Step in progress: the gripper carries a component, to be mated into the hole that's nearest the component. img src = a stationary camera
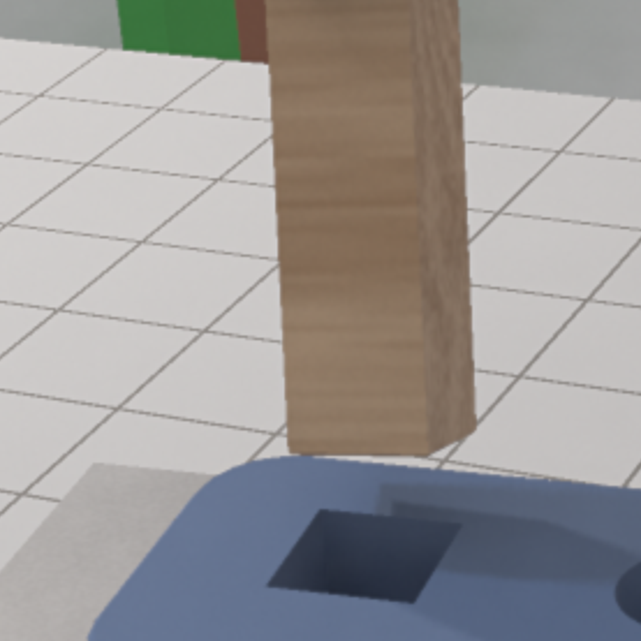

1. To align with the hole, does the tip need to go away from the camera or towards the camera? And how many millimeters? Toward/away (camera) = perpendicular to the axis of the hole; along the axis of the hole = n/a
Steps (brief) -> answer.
Tip at (383, 444), hole at (365, 554)
Gap along the axis ≈ 8.1 mm
Pushed straight in, it lands at (390, 513)
Its miss has a component of 38.6 px away from the camera
Scale that way ≈ 4.95 px/mm
Offset = 38.6 / 4.95 = 7.8 mm
Final answer: Towards, 7.8 mm
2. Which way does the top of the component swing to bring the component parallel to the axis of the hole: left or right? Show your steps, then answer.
Tip at (383, 444)
30 mm back along its center line: (370, 150)
If it were straight, that would be at (358, 174)
The difference has a component of 14.6 px right
At about 10.08 px/mm, that's 14.6 / 10.08 = 1.4 mm
Its top leans asin(1.4 / 30) = 3° that way, so its tip points left
Final answer: Left
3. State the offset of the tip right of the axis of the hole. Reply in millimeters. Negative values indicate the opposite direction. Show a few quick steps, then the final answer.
Tip at (383, 444), hole at (365, 554)
Gap along the axis ≈ 8.1 mm
Pushed straight in, it lands at (390, 513)
Its miss has a component of 28.5 px right
Scale that way ≈ 9.81 px/mm
Offset = 28.5 / 9.81 = 2.9 mm
Final answer: 2.9
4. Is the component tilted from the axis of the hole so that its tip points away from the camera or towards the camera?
Towards
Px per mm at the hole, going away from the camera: 5.1
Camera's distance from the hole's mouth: 29.2 cm
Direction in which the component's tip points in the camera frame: [0.05, 0.99, 0.11]
